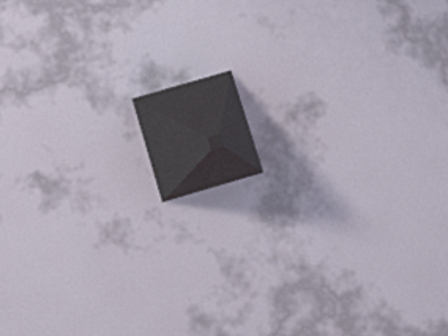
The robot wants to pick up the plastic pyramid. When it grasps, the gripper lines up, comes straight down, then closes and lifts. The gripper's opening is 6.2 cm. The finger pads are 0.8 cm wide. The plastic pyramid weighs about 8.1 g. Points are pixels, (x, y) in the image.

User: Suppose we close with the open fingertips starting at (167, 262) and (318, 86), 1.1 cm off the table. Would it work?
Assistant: No.
